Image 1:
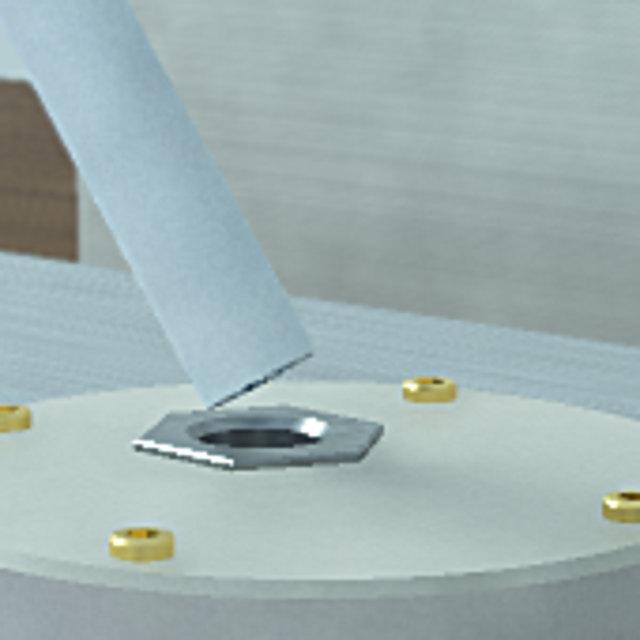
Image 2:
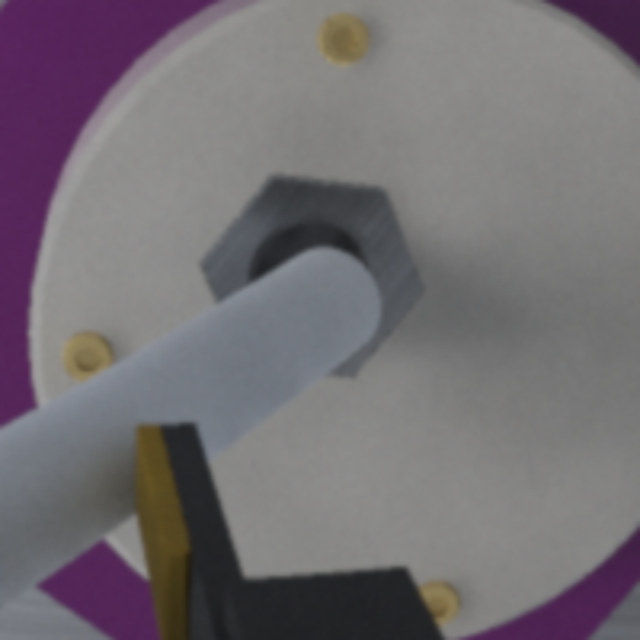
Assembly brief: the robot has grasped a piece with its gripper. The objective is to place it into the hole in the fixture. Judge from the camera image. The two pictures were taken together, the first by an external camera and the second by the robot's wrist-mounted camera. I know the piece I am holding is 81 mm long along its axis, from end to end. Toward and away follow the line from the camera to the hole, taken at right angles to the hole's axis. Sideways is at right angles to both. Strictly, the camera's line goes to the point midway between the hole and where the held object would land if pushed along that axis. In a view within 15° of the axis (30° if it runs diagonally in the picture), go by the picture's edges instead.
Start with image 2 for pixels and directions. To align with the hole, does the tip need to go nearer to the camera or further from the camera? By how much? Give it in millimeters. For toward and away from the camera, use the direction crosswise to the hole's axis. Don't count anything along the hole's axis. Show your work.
Image 2: tip at [329, 301], hole at [313, 279]
Image 1: tip at [262, 381], hole at [260, 431]
Let g be the gap along the axis, d the offset away from image 2's camera, and s the offset to the right in image 2
s ≈ 0.5 mm
In image 2 it looks 3.5 mm out along the axis: 0.27 g + 0.96 d = 3.5
In image 1 it looks 5.8 mm out along the axis: 0.98 g - 0.22 d - 0.03 s = 5.8
Solving: g = 6.4 mm, d = 1.9 mm
=> 1.9 mm nearer
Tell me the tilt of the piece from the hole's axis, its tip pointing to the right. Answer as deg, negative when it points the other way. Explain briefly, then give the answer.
Tip at [329, 301]
50 mm back along its center line: [121, 439]
If it were straight, that would be at [390, 428]
The difference has a component of 252.3 px to the left
At about 10.06 px/mm, that's 252.3 / 10.06 = 25.1 mm
Its rear end leans asin(25.1 / 50) = 30° that way, so its tip points to the right
=> 30
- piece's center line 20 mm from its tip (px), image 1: [180, 228]
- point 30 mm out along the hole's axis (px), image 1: [259, 174]
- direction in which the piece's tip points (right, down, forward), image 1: [0.47, 0.88, -0.13]
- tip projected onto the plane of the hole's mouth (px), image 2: [323, 289]
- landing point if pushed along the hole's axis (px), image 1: [262, 435]
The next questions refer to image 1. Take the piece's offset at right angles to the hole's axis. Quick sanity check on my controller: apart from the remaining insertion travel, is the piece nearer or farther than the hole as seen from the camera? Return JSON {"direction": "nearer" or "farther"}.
{"direction": "nearer"}
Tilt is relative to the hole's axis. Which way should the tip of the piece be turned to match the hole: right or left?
Left
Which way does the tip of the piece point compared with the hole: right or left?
Right
